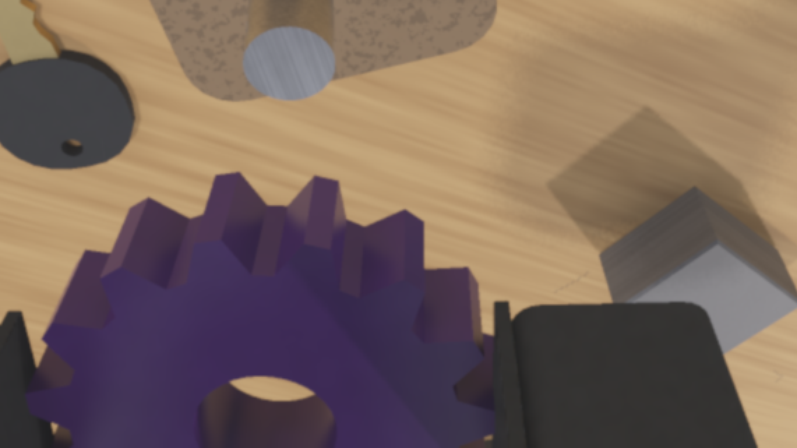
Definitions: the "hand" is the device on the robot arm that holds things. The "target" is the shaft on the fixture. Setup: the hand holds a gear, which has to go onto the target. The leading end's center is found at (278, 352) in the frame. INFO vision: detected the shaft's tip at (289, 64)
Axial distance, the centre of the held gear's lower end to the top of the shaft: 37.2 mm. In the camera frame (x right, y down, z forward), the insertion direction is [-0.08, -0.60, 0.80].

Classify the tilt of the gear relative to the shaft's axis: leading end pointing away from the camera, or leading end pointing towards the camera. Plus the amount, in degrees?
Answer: 9° away

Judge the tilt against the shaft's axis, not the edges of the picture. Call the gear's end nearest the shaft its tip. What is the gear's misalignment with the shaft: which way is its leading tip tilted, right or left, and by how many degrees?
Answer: Right, 5 degrees

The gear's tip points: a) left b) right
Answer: b

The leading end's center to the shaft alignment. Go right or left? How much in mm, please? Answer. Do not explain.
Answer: 0.1 mm right

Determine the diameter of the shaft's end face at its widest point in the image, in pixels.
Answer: 92

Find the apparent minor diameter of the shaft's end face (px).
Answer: 73

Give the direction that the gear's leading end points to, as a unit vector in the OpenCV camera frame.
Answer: [0.00, -0.46, 0.89]

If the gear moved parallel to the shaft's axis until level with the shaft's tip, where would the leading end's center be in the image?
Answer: (288, 64)

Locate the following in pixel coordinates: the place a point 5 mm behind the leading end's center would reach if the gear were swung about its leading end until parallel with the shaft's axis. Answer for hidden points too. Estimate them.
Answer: (276, 408)
